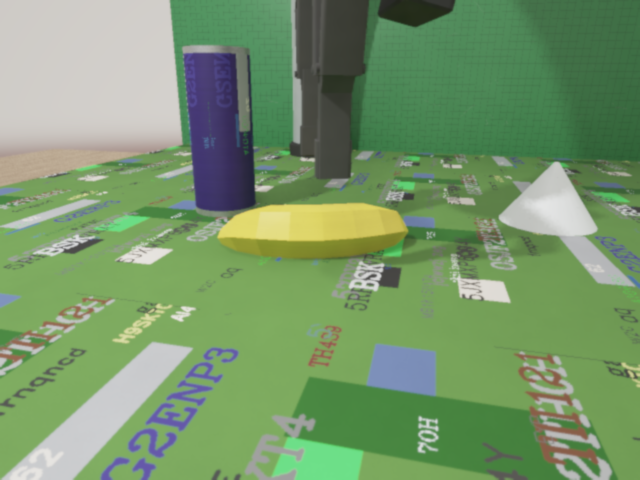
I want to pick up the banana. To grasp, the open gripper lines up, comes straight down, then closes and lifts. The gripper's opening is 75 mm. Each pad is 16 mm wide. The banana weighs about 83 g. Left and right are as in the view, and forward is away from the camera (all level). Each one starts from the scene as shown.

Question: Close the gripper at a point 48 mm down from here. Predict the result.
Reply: It's held firmly, and lifts cleanly.

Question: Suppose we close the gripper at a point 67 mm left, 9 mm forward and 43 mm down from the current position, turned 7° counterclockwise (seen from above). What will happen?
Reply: It slips out of the fingers as they lift.

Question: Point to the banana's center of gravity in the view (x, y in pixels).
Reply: (318, 230)
